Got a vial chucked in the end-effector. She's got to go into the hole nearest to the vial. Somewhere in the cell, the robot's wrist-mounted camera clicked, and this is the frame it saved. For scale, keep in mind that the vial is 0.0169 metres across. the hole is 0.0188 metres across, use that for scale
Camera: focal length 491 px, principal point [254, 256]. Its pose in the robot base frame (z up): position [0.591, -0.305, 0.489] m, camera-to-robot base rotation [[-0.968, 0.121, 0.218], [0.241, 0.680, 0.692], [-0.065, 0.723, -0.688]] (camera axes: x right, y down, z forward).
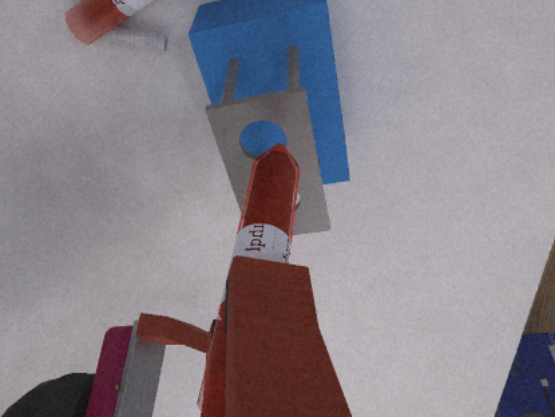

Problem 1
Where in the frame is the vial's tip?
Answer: [279, 148]
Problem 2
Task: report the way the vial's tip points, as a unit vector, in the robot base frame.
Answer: [-0.06, 0.04, -1.00]
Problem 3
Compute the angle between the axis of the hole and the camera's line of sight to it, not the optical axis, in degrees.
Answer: 33
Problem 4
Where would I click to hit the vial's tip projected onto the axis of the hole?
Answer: [261, 154]
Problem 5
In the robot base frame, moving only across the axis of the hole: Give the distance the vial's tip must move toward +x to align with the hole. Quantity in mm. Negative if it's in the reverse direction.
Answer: +7.3
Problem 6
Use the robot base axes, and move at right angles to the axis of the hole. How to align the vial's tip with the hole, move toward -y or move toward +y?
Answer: +y
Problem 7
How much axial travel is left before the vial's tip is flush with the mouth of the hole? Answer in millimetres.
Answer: 8.3 mm
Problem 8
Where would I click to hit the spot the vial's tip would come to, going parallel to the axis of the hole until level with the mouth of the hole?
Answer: [280, 135]
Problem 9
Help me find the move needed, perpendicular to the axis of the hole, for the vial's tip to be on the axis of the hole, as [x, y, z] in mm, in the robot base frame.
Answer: [7.3, 1.2, 0.0]
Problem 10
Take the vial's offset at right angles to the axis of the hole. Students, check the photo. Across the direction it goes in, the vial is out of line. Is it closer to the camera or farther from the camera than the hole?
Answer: Closer
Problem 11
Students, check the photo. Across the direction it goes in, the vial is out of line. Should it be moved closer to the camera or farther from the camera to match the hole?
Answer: Farther
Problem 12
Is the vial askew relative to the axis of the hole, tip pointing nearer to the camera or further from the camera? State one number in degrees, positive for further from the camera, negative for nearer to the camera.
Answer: +2
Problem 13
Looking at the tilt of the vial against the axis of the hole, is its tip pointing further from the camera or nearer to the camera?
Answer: further
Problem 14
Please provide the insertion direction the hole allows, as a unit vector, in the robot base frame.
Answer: [0.00, 0.00, -1.00]
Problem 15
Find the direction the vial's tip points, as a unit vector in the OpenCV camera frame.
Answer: [0.13, -0.70, 0.70]
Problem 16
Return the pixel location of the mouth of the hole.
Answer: [262, 141]
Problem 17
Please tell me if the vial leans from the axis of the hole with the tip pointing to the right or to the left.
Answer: right
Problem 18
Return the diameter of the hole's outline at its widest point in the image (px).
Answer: 48
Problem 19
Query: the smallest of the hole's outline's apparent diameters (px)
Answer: 41
